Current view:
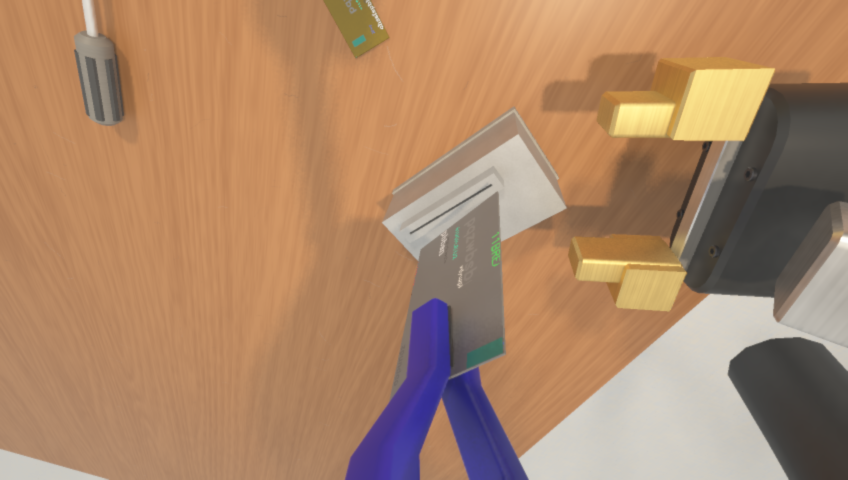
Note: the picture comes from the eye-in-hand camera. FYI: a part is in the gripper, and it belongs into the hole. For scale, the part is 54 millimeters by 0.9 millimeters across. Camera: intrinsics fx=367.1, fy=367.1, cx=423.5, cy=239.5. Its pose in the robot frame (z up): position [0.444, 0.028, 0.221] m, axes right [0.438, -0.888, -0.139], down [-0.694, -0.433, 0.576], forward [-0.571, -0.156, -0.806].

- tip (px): (456, 222)
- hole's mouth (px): (448, 211)
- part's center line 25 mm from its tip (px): (453, 256)
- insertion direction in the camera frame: [0.14, -0.58, 0.81]
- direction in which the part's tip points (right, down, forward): [0.13, -0.64, 0.76]
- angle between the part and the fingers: 9°
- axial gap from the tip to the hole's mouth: 13.6 mm
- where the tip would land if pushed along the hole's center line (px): (458, 208)
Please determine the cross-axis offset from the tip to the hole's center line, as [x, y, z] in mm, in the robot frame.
[-3.9, 3.9, 0.0]
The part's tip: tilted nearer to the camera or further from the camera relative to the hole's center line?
nearer
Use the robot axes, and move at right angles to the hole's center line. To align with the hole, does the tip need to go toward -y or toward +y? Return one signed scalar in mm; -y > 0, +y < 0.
-3.9
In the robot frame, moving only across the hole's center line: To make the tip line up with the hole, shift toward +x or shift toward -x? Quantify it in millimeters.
-x, 3.9 mm
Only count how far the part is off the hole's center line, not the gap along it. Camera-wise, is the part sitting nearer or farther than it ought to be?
nearer
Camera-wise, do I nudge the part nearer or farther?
farther
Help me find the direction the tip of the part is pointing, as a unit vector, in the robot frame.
[0.07, 0.05, -1.00]
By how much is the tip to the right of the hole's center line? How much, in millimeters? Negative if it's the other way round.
+5.1
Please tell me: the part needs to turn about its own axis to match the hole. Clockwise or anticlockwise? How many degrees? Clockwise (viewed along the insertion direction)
clockwise, 9°
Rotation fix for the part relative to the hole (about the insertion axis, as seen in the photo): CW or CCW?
CW
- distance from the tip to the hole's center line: 5.5 mm
